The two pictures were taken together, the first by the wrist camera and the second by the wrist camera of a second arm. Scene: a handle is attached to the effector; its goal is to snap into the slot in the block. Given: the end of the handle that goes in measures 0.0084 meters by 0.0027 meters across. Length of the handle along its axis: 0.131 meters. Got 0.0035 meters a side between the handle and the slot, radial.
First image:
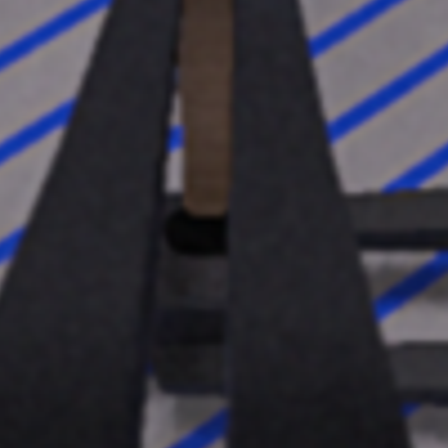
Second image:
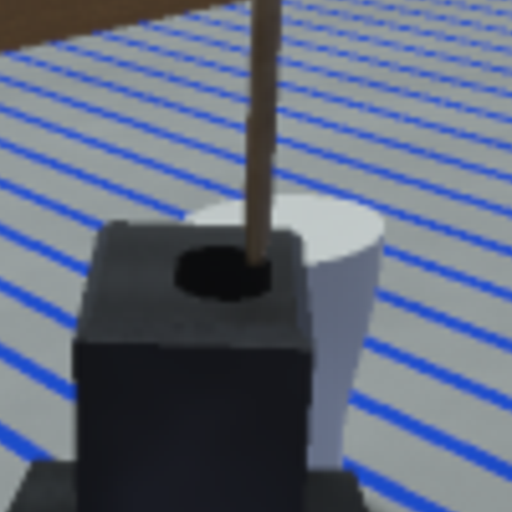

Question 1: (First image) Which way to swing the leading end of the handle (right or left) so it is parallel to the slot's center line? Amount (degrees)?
0.3° left
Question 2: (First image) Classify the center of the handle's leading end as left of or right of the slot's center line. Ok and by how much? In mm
0.1 mm right
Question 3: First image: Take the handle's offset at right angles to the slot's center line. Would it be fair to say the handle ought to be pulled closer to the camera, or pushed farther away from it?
pulled
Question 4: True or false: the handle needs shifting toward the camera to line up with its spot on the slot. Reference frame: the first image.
True
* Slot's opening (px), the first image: [205, 231]
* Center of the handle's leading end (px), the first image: [206, 211]
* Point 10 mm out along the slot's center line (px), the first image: [206, 210]
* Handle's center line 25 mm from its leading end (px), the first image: [207, 153]
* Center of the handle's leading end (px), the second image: [255, 254]
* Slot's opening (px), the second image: [223, 272]
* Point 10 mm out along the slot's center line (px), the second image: [226, 171]
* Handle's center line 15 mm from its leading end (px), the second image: [262, 99]
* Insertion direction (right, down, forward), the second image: [-0.04, 0.84, 0.54]
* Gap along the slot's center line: 1.9 mm
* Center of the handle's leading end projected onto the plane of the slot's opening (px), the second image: [254, 273]
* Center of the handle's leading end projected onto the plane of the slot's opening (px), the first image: [206, 215]
